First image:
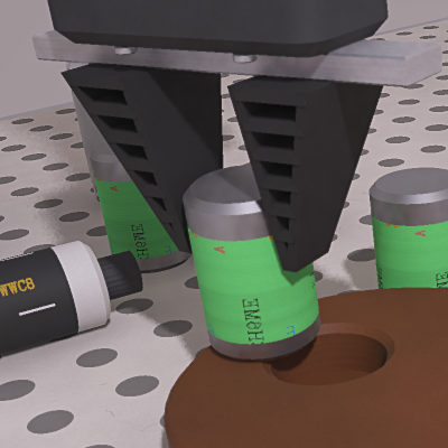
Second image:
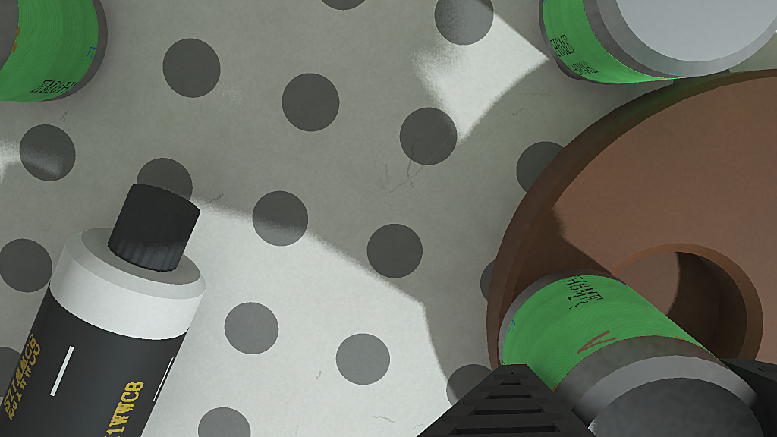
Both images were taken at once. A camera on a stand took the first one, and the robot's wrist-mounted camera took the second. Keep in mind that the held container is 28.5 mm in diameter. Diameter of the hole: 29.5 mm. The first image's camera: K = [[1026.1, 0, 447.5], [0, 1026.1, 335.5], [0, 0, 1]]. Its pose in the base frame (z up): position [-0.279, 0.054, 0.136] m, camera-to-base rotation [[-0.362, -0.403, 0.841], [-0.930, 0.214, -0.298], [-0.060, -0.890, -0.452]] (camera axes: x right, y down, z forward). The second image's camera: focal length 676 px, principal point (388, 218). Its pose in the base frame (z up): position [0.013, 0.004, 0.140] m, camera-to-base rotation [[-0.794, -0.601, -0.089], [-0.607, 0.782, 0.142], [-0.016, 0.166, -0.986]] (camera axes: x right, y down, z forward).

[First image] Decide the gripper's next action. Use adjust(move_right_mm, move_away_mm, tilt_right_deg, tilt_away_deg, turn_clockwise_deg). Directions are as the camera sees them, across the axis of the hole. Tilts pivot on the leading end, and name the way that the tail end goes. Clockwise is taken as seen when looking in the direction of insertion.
adjust(15.0, -11.9, 0, 4, 0)
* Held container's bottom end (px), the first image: (266, 336)
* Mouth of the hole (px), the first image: (328, 352)
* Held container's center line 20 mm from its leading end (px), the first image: (255, 267)
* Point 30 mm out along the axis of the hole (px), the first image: (314, 241)
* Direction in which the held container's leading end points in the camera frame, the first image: [0.05, 0.86, 0.51]
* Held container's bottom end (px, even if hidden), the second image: (571, 338)
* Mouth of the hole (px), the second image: (673, 330)
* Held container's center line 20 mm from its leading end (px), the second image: (608, 386)
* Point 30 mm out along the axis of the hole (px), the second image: (756, 399)
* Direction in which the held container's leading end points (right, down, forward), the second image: [-0.03, -0.21, 0.98]
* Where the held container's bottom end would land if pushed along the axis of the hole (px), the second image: (570, 336)
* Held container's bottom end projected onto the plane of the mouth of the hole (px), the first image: (266, 339)
